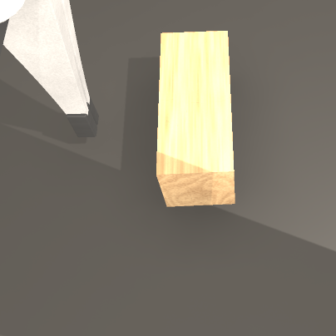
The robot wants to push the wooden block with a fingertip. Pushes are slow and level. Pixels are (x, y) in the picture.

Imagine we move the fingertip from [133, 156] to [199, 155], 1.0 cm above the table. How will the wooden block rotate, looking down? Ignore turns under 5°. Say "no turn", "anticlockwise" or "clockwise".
anticlockwise
